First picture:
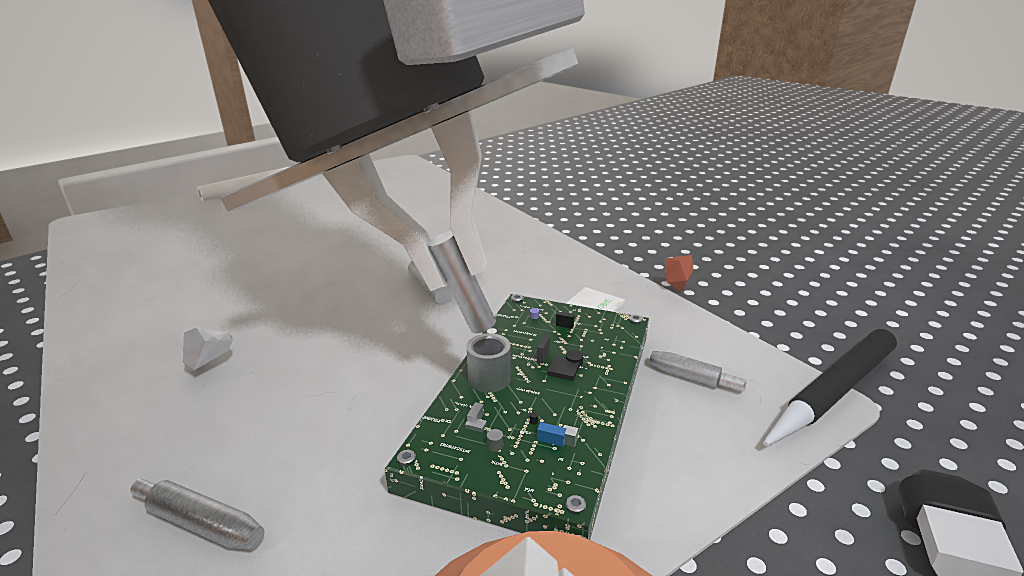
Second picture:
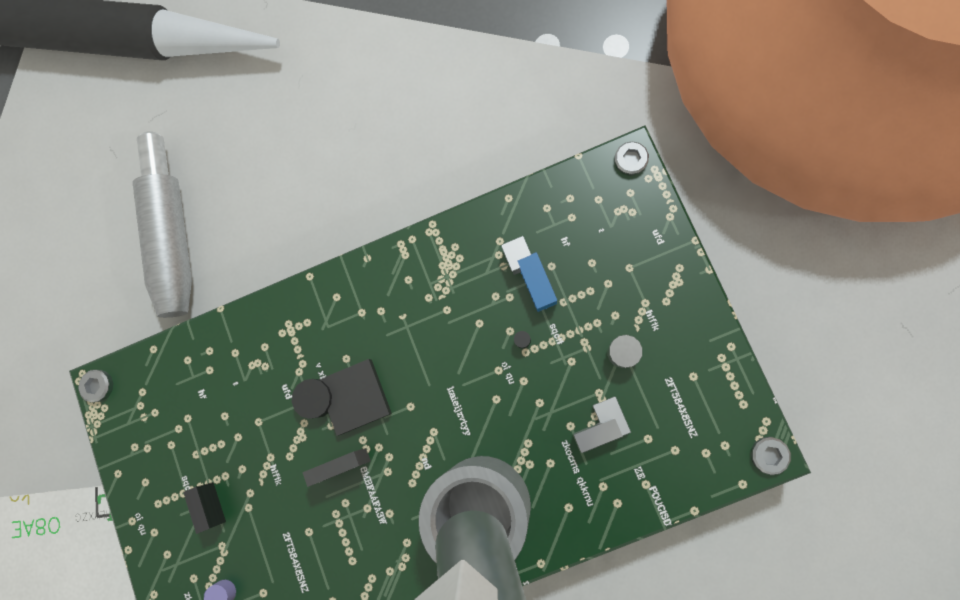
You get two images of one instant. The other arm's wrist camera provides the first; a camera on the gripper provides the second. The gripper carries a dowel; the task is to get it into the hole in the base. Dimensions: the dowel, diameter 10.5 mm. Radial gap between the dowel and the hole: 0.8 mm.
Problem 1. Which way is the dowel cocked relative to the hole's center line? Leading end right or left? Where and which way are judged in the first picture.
right

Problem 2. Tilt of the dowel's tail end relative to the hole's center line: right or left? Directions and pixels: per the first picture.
left

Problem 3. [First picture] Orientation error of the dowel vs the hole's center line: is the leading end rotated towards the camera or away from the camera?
towards

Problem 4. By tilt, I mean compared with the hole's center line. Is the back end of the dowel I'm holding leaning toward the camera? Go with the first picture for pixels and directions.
No.

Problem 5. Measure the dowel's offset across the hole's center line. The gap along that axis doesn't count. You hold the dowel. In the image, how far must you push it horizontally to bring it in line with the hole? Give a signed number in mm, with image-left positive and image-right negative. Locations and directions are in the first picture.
-2 mm

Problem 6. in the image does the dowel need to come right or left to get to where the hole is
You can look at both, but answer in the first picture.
right

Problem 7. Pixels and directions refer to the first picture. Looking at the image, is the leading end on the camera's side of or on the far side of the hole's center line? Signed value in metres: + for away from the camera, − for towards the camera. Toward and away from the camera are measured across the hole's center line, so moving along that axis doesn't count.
0.000
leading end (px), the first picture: [483, 325]
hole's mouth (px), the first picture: [488, 345]
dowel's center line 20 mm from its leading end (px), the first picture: [462, 281]
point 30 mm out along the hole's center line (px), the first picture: [486, 277]
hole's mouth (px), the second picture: [472, 521]
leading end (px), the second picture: [471, 544]
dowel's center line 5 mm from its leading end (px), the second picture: [475, 563]
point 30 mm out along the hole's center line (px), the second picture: [442, 571]
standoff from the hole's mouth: 0.009 m
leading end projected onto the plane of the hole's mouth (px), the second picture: [478, 531]
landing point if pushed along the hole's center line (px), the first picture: [484, 345]
